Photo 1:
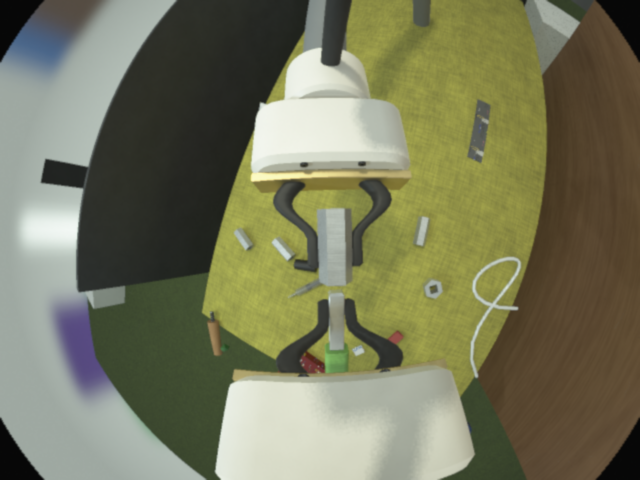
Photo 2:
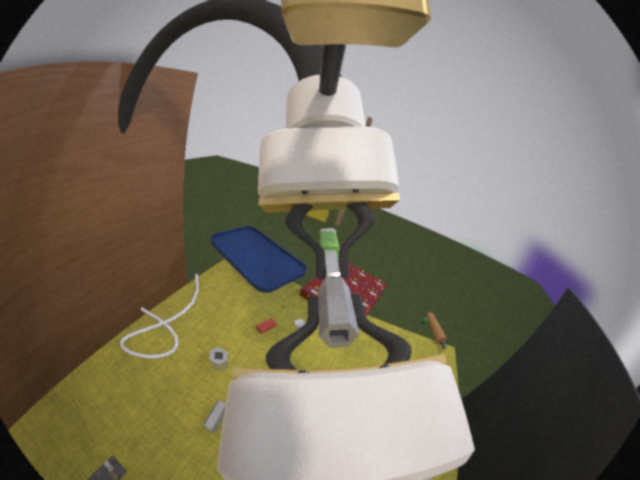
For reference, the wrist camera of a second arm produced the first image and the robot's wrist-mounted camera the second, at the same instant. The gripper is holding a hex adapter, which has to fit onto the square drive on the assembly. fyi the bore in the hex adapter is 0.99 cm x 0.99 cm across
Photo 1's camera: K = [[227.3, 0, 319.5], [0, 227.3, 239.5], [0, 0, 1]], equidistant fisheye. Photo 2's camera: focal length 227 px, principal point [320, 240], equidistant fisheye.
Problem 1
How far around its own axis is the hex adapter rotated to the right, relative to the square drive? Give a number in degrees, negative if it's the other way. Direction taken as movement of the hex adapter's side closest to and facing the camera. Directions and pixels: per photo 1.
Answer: 0
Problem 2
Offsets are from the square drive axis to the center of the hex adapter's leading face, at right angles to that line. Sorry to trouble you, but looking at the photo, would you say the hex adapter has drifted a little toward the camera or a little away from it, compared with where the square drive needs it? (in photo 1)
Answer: away
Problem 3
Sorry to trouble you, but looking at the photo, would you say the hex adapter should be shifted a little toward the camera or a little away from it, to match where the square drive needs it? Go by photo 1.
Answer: toward
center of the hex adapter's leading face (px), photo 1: [335, 281]
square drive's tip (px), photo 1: [336, 291]
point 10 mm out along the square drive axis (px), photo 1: [335, 275]
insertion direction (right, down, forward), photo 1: [0.03, 0.99, 0.10]
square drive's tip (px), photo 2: [333, 280]
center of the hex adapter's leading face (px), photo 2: [333, 288]
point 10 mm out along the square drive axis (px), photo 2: [334, 288]
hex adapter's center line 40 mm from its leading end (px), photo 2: [338, 330]
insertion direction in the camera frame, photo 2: [-0.01, -0.37, 0.93]
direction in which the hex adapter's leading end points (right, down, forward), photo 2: [-0.02, -0.37, 0.93]
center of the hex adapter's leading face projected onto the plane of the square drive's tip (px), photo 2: [333, 284]
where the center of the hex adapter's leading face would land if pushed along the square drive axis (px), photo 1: [336, 289]
